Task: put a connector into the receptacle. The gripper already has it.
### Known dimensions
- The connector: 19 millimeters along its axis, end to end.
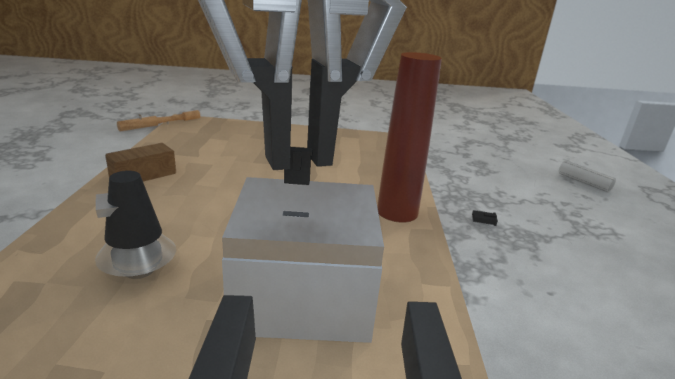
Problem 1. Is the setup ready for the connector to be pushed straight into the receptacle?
Not yet. Turn the connector 2.1 degrees counterclockwise, as seen from its top. Move the connector 4 mm to the near side. Then push it straight in.
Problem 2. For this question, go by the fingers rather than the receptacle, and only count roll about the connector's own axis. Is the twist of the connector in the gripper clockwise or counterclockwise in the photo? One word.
clockwise
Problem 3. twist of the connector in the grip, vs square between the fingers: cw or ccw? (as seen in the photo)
cw
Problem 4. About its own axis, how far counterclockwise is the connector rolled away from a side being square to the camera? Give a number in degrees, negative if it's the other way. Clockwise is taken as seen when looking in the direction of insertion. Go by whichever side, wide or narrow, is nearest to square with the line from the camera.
-5.4
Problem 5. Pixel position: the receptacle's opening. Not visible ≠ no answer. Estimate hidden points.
(295, 214)
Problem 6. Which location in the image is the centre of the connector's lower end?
(296, 182)
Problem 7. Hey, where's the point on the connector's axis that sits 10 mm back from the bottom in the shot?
(297, 164)
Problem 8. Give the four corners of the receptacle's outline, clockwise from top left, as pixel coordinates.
(283, 210), (309, 212), (308, 217), (282, 215)
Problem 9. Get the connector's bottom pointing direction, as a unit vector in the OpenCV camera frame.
[-0.07, 0.89, 0.46]
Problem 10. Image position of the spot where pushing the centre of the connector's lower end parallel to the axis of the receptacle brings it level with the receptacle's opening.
(295, 210)
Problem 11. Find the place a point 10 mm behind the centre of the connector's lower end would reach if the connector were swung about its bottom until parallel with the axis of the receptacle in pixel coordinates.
(297, 164)
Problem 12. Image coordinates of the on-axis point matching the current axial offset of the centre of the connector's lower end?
(296, 186)
